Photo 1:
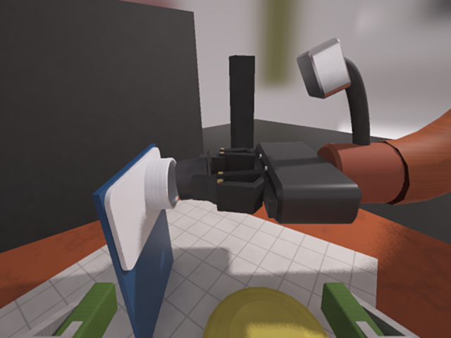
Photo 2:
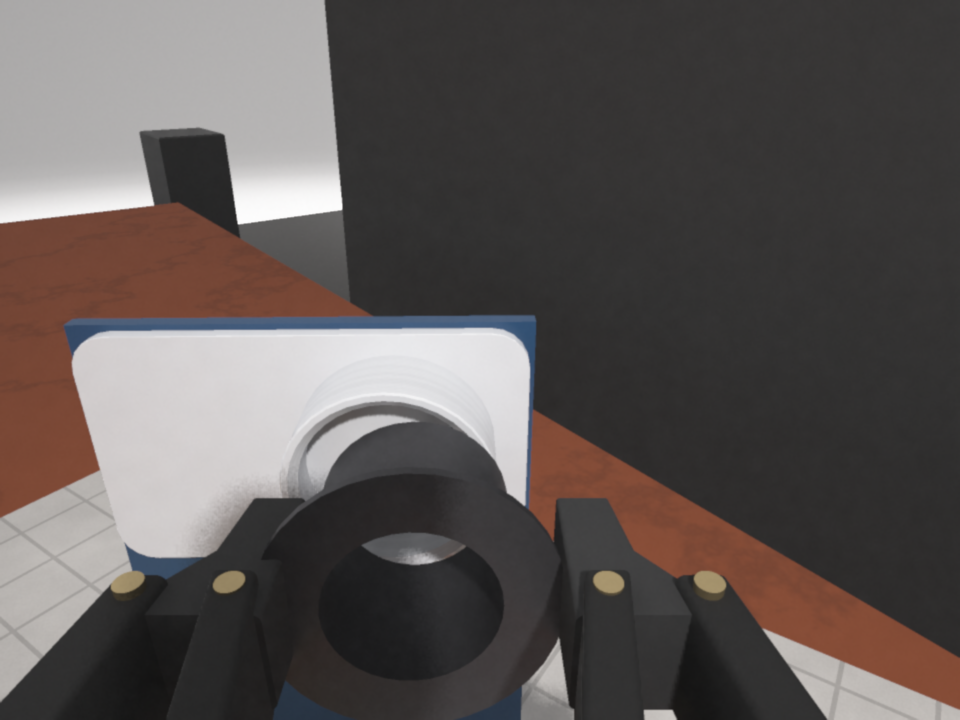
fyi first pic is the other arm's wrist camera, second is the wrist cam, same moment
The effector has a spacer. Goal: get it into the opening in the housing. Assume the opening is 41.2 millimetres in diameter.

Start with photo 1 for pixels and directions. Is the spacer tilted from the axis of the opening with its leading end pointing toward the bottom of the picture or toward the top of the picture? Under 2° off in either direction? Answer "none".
down
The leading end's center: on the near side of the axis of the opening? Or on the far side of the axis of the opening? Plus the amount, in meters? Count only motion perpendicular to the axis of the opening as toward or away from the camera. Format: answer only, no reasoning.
far side, 0.0056 m
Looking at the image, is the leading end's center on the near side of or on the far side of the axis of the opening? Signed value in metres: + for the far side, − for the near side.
+0.0056
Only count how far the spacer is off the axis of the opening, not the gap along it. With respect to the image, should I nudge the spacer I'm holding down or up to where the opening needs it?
down
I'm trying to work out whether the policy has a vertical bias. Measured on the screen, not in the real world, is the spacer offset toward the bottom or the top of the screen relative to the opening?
Top
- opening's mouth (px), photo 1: [173, 183]
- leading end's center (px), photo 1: [180, 180]
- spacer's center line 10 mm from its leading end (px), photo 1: [190, 179]
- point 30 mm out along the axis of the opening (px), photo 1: [204, 182]
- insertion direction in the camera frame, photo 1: [-1.00, 0.03, 0.03]
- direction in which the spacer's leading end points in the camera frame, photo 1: [-0.99, 0.11, 0.01]
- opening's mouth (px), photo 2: [389, 490]
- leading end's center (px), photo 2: [415, 504]
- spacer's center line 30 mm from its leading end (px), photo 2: [412, 601]
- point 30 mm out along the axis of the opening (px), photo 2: [372, 588]
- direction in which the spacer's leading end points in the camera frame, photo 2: [-0.07, -0.36, 0.93]
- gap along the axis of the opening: 0.0050 m
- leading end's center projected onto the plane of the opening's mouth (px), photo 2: [417, 490]
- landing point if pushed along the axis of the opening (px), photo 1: [175, 180]
